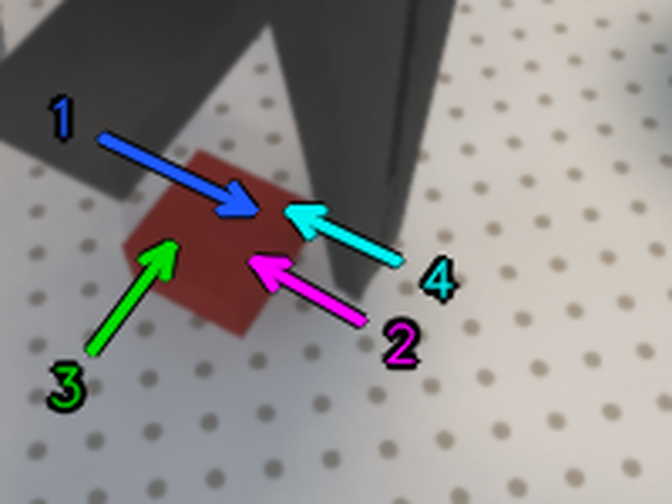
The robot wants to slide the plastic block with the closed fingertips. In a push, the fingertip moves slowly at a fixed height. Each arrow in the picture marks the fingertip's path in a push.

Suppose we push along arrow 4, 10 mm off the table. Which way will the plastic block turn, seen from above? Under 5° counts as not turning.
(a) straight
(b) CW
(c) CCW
c

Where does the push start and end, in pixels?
From (397, 261) to (291, 211)
